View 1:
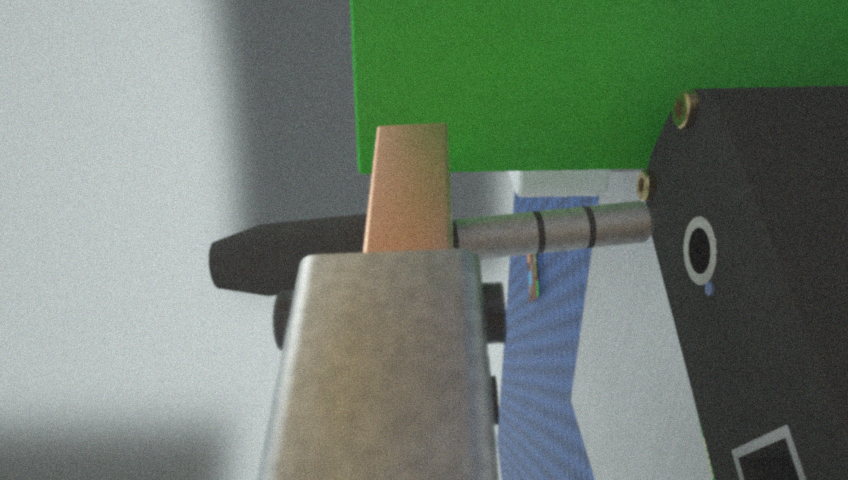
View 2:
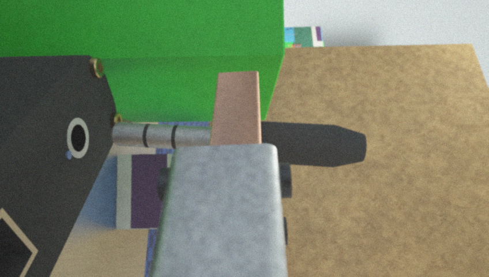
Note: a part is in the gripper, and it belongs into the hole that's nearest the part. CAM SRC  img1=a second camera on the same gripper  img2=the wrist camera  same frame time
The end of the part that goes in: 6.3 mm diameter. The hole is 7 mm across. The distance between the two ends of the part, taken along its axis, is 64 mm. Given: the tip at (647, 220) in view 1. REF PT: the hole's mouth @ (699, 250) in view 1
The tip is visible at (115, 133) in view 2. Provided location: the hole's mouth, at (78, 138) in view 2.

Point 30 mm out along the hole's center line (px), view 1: (498, 253)
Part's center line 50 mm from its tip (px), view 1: (315, 254)
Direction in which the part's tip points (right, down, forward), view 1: [0.99, -0.10, 0.04]
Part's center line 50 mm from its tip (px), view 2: (303, 144)
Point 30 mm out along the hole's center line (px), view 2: (195, 136)
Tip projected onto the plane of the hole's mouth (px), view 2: (87, 134)
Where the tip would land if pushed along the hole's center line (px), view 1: (697, 220)
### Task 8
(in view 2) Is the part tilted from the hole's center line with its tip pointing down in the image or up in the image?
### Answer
Up
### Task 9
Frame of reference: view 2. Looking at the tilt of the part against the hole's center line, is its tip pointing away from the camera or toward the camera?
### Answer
Away
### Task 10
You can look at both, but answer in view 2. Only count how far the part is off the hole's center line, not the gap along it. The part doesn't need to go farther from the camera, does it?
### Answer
No, it doesn't.
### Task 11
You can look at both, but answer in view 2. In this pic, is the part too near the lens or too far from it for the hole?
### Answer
Too far
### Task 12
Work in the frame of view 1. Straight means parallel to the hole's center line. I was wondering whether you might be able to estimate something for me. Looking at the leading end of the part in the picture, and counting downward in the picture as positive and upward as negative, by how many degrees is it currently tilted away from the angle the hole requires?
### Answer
-5°
